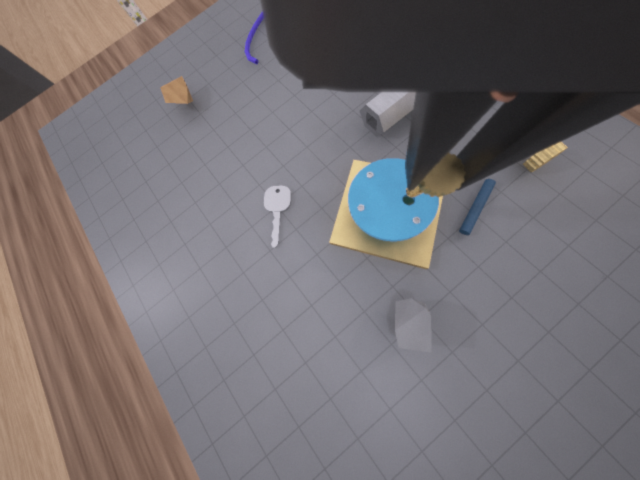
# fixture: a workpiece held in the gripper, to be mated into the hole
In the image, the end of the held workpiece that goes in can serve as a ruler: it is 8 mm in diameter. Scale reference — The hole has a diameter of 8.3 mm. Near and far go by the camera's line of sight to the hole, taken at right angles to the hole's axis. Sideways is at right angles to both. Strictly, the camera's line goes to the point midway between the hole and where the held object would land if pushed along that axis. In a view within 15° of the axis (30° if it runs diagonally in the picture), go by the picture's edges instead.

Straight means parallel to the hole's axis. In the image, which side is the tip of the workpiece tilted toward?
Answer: Left
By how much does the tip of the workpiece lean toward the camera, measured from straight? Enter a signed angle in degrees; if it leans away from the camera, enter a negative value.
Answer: -9.7°
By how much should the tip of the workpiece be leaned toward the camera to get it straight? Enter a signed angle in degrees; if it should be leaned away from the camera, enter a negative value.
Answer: 9.7°
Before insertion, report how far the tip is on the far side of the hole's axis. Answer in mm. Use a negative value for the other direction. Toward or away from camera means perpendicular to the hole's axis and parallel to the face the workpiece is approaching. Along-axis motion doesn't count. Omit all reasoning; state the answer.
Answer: -2.9
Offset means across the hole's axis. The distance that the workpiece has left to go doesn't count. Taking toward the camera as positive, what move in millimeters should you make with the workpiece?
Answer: -2.9 mm
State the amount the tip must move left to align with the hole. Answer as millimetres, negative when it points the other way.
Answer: -0.5
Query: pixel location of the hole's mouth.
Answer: [409, 199]
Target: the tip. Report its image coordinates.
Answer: [412, 191]
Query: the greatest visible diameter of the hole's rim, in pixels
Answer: 13
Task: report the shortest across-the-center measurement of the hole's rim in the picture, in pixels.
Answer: 11
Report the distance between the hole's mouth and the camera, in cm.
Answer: 18.0 cm
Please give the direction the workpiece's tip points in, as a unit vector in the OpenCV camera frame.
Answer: [0.05, 0.04, 1.00]
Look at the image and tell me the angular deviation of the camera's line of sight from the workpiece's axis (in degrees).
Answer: 20.9
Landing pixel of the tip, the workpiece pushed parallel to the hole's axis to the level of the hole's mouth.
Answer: [406, 202]
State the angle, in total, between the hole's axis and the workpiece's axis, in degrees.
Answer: 15.1
